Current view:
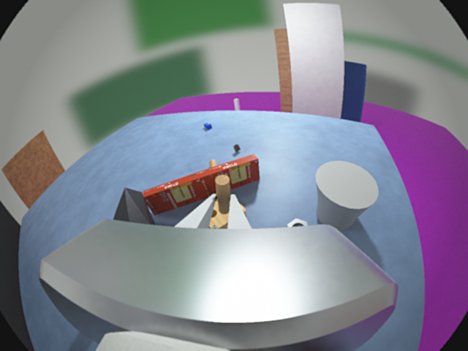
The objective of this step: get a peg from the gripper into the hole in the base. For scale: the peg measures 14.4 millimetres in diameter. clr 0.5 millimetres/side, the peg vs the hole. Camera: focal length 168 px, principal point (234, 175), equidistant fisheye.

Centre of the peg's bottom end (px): (224, 209)
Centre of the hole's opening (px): (211, 213)
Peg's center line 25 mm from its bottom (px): (223, 196)
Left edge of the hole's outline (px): (206, 215)
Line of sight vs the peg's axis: 35°
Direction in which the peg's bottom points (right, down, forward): [0.00, 0.73, 0.69]
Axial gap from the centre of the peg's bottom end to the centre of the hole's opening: 18.5 mm

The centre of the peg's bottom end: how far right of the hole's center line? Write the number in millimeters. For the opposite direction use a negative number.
17.5

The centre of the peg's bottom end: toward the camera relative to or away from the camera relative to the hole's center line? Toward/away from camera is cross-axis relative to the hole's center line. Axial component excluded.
Toward

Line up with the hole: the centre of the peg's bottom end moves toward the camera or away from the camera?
Away

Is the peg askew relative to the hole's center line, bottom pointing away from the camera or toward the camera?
Away

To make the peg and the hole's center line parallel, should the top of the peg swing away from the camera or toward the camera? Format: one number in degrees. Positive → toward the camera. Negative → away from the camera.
-7
